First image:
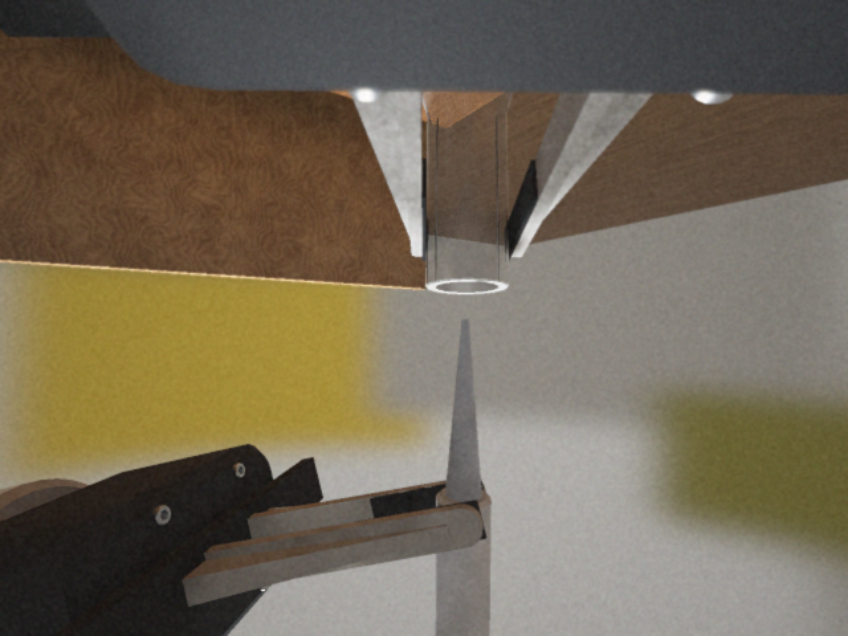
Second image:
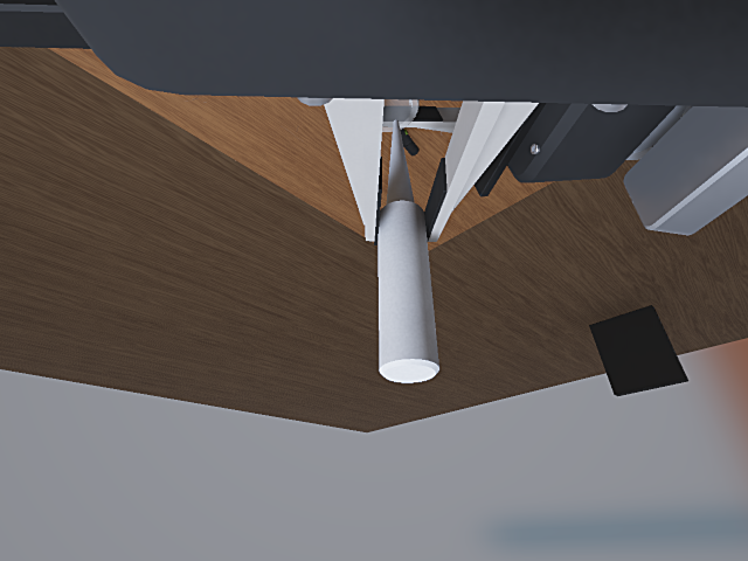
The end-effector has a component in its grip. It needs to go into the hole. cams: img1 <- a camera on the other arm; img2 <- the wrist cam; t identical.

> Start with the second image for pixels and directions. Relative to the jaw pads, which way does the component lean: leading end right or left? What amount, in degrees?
0.0 degrees
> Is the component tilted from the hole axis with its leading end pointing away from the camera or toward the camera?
away
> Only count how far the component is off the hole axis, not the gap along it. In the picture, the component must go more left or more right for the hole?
More left
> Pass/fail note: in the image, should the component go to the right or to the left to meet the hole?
To the left
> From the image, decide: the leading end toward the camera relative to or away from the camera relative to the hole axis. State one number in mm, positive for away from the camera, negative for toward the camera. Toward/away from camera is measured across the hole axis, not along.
-0.2
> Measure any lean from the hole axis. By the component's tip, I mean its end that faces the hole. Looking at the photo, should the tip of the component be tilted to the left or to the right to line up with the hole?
To the left.
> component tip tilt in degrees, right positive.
6.2
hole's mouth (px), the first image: (466, 287)
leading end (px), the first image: (465, 318)
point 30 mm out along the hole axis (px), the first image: (467, 401)
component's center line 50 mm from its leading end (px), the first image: (463, 507)
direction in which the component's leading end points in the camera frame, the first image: [0.01, -1.00, -0.01]
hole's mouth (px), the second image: (390, 108)
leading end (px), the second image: (396, 122)
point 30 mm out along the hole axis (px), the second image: (403, 162)
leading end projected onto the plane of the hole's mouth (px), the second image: (392, 108)
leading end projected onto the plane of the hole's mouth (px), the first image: (465, 287)
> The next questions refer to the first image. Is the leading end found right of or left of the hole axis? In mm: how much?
left, 0.4 mm
